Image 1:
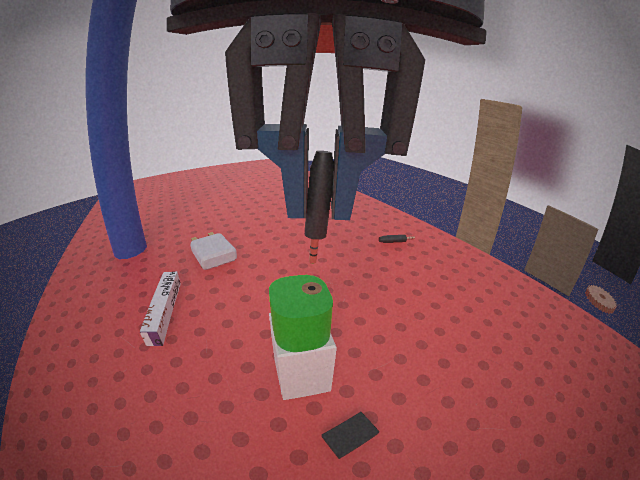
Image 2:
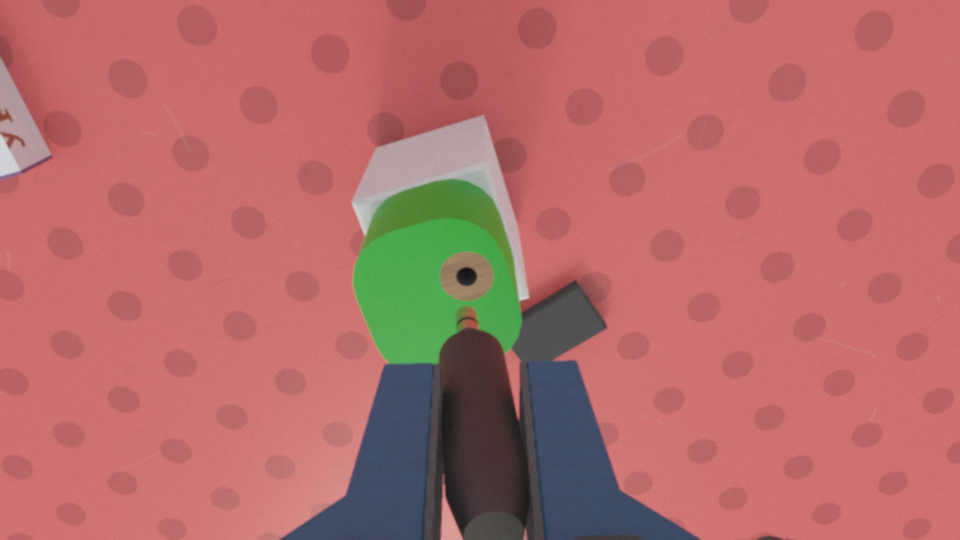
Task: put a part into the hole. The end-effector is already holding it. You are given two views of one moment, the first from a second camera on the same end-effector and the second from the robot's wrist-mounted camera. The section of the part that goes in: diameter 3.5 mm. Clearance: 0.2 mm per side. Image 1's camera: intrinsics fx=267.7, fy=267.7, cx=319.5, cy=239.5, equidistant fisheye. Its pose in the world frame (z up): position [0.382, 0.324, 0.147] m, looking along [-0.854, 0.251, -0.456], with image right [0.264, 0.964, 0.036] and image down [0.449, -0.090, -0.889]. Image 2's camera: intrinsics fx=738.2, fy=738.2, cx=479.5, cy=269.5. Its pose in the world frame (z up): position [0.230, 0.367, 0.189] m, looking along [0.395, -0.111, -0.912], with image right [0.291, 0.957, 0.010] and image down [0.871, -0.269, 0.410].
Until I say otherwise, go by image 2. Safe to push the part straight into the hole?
Not yet. Tilt the part's tail end 4° left, pivoting on its tip. Then guide it straight in.
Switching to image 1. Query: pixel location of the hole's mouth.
[311, 288]
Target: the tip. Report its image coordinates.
[312, 262]
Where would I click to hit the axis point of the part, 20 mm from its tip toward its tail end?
[316, 221]
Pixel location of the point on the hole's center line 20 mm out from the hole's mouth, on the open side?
[312, 252]
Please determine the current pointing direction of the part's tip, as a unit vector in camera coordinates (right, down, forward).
[-0.10, 0.89, 0.45]
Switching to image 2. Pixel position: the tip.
[466, 314]
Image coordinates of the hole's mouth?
[466, 276]
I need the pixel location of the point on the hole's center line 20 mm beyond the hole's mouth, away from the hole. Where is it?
[465, 330]
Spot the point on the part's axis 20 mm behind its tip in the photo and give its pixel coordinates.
[474, 380]
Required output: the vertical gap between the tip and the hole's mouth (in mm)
14.6
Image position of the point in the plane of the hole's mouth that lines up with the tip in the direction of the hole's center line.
[466, 276]
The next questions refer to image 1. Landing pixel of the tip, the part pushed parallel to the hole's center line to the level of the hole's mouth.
[311, 288]
